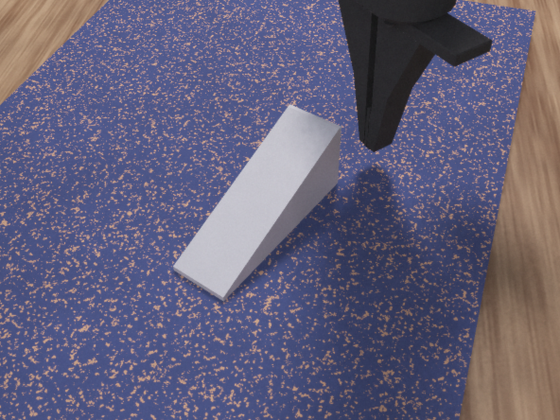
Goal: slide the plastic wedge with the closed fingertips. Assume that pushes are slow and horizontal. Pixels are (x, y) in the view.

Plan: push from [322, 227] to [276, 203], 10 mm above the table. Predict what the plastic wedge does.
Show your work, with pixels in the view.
In the view, it goes mostly left.
The center of mass is at [276, 190].
The push's line passes below the center of mass.
Pushing left, below the center of mass, turns it clockwise.
Answer: It slides, and turns clockwise by about 15° (seen from above).
